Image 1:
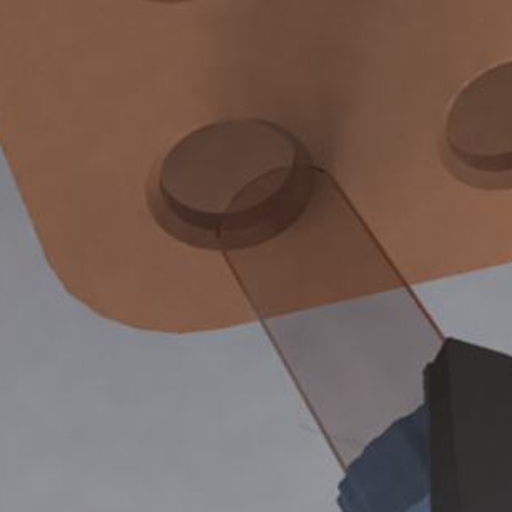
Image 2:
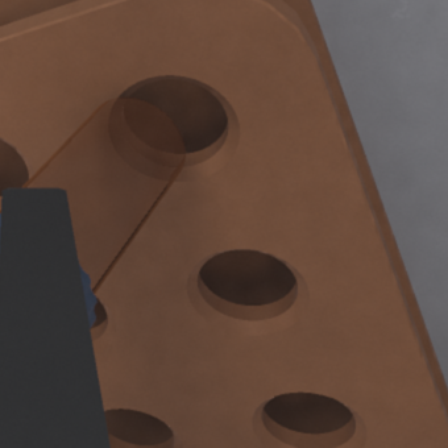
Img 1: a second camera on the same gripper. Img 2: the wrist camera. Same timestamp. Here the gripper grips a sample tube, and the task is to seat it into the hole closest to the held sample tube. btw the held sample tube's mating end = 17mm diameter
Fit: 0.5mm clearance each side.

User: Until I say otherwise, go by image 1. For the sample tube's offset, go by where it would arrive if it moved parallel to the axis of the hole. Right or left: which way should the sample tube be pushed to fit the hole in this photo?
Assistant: It should be pushed to the left.

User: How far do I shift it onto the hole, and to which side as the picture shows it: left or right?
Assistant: 4.7 mm to the left

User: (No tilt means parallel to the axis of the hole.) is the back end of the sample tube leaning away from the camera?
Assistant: yes

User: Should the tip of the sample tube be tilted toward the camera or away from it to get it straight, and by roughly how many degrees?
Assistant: Away from the camera, 9°

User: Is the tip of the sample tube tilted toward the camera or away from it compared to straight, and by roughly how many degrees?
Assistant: Toward the camera, 9°

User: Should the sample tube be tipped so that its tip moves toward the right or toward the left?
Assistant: Its tip should move toward the right.

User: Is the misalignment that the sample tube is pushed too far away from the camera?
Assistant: Yes

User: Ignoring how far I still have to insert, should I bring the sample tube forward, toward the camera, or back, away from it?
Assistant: I should bring it forward.

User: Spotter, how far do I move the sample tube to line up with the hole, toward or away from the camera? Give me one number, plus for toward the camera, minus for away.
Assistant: +2.3 mm
